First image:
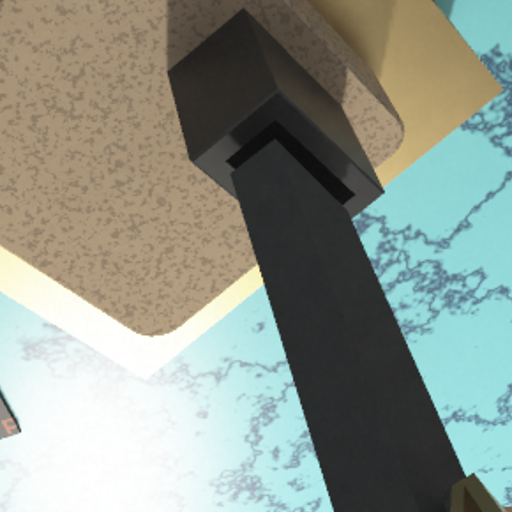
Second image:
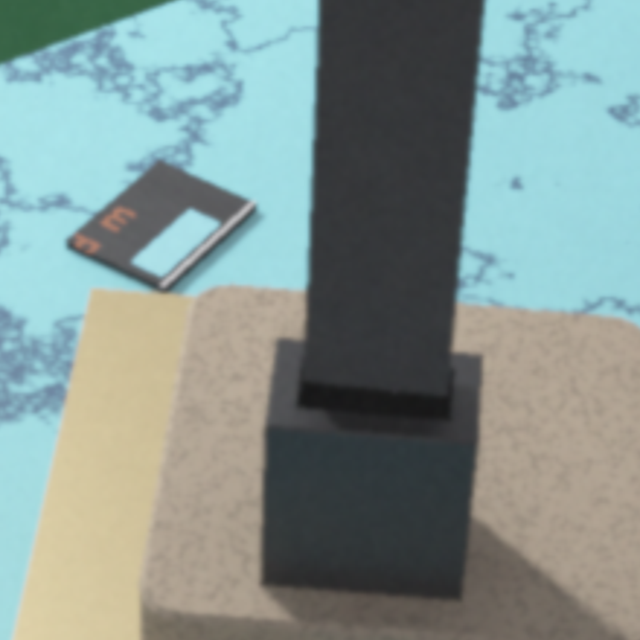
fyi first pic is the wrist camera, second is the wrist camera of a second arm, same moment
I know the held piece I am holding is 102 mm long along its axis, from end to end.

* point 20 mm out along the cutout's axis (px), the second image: [383, 275]
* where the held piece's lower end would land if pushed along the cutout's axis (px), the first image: [287, 182]

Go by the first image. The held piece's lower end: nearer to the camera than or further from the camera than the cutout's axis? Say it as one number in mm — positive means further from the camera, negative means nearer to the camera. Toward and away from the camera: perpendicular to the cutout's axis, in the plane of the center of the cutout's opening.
0
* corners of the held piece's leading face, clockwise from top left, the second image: [314, 344], [446, 358], [442, 395], [308, 381]
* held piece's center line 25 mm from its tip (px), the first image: [325, 283]
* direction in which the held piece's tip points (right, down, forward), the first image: [-0.36, -0.55, 0.75]
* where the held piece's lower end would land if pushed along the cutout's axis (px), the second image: [377, 382]
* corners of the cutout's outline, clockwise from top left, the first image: [225, 161], [275, 119], [355, 194], [308, 232]
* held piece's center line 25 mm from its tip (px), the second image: [387, 225]
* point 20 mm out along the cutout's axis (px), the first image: [320, 249]
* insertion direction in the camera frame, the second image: [-0.08, 0.71, 0.70]
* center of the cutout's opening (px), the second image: [376, 388]
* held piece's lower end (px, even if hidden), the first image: [289, 190]
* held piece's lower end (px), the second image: [377, 369]
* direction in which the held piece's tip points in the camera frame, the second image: [-0.08, 0.71, 0.70]
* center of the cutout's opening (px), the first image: [292, 178]

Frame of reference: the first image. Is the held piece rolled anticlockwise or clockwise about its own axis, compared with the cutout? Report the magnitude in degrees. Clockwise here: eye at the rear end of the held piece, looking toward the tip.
clockwise, 1.8°

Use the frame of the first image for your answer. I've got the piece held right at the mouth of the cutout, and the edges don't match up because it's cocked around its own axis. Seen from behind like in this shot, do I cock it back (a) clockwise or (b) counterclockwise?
b
